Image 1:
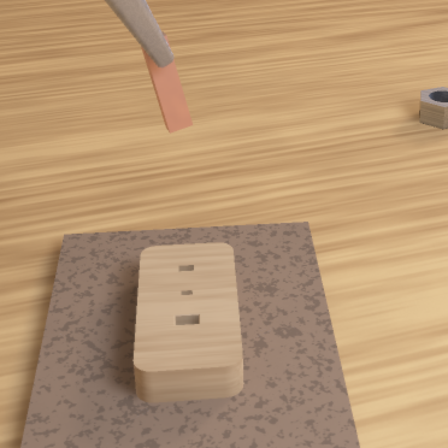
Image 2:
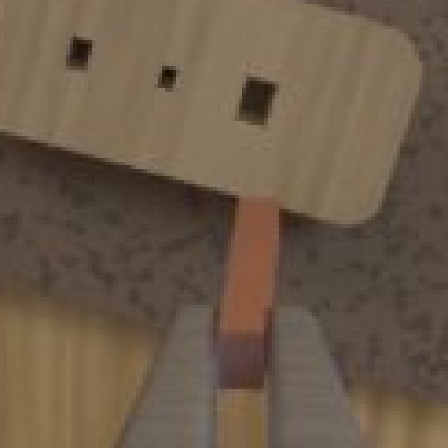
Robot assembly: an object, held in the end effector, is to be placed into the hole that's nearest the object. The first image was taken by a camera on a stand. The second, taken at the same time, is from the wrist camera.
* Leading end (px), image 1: [179, 126]
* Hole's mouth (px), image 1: [187, 319]
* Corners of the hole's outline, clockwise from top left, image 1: [175, 315], [198, 313], [198, 323], [175, 324]
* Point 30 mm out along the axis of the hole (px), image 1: [182, 247]
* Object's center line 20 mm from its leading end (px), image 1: [162, 70]
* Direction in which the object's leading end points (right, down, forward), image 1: [0.20, 0.87, 0.45]
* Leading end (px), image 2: [259, 224]
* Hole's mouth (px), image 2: [256, 102]
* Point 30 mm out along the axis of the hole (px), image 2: [256, 144]
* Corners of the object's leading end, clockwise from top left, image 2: [239, 196], [279, 198], [278, 250], [239, 249]
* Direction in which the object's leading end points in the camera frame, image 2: [0.09, -0.54, 0.84]
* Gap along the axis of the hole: 75.9 mm
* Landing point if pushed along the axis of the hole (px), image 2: [257, 97]
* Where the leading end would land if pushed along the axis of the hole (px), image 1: [190, 319]

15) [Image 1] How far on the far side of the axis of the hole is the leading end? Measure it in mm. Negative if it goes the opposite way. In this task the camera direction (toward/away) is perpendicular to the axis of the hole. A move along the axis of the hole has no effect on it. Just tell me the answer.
0.1

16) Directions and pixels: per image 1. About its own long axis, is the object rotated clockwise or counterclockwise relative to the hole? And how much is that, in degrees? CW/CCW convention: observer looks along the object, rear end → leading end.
Counterclockwise, 15 degrees
